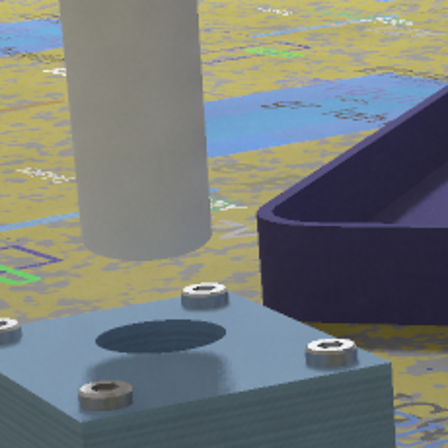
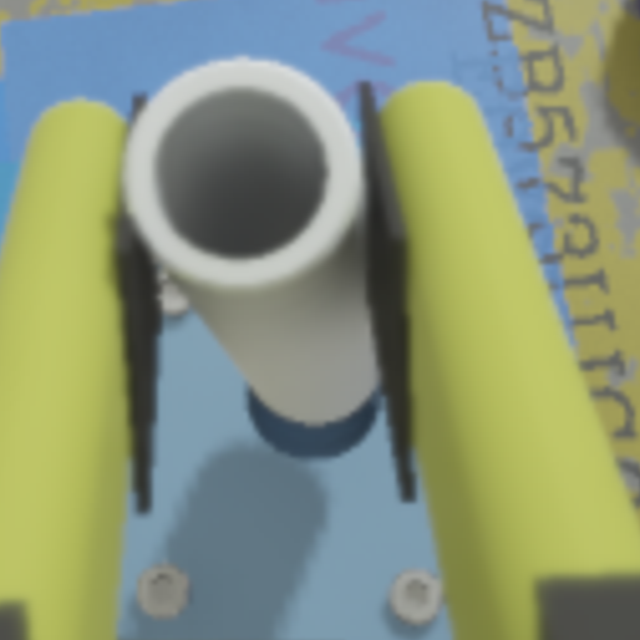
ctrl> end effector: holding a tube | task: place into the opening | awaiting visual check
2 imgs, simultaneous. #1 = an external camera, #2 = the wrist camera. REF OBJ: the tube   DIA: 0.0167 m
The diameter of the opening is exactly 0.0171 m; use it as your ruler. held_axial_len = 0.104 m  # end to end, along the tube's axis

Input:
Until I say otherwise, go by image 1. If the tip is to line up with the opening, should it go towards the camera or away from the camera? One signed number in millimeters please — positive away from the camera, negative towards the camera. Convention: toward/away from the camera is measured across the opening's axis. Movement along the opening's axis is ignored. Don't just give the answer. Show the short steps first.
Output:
Image 1: tip at (147, 235), opening at (160, 336)
Image 2: tip at (313, 352), opening at (313, 392)
Let g be the gap along the axis, d the offset away from image 1's camera, and s the offset to the right in image 1
s ≈ -0.6 mm
In image 1 it looks 12.8 mm out along the axis: 0.97 g + 0.25 d = 12.8
In image 2 it looks 4.7 mm out along the axis: 0.26 g + 0.9 d - 0.35 s = 4.7
Solving: g = 12.9 mm, d = 1.3 mm
Final answer: -1.3
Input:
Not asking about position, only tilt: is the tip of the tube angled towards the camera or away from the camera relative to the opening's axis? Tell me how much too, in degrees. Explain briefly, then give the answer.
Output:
If it were straight, the tube would be seen about 78° from end-on
It's seen about 68° from end-on
Its top leans 78 - 68 = 10° towards the camera, so its tip points away from the camera
Final answer: Away, 10 degrees
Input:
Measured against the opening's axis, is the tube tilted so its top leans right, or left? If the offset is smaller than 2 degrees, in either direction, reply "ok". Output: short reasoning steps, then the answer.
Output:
Tip at (147, 235)
20 mm back along its center line: (134, 81)
If it were straight, that would be at (132, 75)
The difference has a component of 2.1 px right
At about 8.09 px/mm, that's 2.1 / 8.09 = 0.3 mm
Its top leans asin(0.3 / 20) = 1° that way, so its tip points left
Final answer: ok
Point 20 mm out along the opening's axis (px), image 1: (146, 181)
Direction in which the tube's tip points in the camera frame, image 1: [0.01, 0.82, 0.57]
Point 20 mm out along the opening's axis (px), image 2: (314, 346)
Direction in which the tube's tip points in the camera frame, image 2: [0.11, 0.26, 0.96]
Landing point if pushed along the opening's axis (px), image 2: (313, 382)
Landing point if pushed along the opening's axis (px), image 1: (156, 334)
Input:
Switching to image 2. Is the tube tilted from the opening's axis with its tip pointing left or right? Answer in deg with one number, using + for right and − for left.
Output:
3
